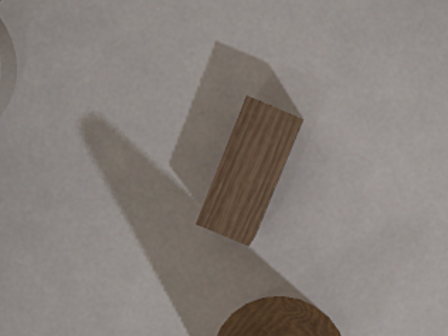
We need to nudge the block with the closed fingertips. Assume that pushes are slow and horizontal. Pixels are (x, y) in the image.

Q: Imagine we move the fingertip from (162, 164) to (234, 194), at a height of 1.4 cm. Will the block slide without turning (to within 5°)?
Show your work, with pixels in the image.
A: In the image, it goes mostly right.
The center of mass is at (251, 170).
The push's line passes below the center of mass.
Pushing right, below the center of mass, turns it counterclockwise.
Answer: No
